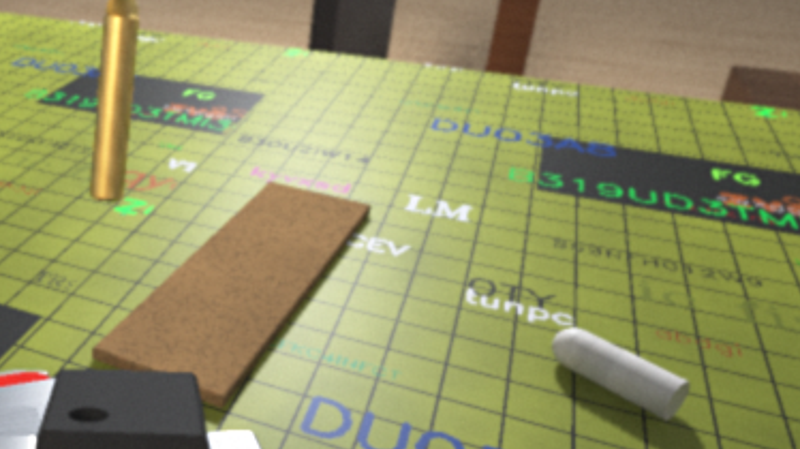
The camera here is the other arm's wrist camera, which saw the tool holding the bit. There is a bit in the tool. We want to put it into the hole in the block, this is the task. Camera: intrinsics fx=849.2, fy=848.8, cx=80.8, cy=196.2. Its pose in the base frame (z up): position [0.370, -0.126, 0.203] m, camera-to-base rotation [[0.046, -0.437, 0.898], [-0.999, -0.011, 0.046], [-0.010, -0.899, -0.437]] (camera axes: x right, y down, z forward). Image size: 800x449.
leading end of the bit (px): [106, 199]
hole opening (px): [88, 414]
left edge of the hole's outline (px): [67, 414]
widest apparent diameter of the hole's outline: 41 px
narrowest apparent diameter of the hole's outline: 15 px
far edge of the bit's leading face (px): [106, 196]
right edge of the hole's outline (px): [108, 415]
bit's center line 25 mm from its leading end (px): [121, 19]
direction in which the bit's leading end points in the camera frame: [-0.08, 0.98, 0.17]
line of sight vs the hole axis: 68.8 degrees
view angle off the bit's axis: 80.3 degrees
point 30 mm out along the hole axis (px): [89, 201]
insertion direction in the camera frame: [-0.01, 0.99, 0.12]
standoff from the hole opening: 29.6 mm
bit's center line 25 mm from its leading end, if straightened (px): [107, 19]
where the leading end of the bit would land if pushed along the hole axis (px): [104, 400]
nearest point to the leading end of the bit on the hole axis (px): [89, 203]
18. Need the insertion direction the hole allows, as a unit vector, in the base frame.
[-0.33, 0.00, -0.94]
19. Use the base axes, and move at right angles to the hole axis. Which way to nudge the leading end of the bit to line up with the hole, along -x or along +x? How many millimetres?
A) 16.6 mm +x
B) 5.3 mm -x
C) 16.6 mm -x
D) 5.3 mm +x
B
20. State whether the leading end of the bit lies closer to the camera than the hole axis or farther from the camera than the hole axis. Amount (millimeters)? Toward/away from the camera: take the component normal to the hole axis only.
farther, 5.5 mm
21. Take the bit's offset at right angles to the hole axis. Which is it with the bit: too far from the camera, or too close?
Too far from the camera, 5.5 mm.
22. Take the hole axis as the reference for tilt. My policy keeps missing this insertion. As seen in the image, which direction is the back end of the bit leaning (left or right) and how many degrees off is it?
Right, 4.3 degrees
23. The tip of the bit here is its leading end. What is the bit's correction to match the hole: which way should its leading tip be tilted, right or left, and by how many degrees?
Right, 4.3 degrees
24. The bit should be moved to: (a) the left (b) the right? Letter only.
a
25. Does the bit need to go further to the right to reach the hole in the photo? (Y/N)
N
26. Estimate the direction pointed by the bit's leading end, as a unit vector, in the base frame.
[-0.28, 0.08, -0.96]
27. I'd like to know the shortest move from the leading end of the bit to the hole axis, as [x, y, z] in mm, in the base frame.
[-5.3, 2.1, 1.8]
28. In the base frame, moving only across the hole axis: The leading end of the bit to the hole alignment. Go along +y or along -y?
+y
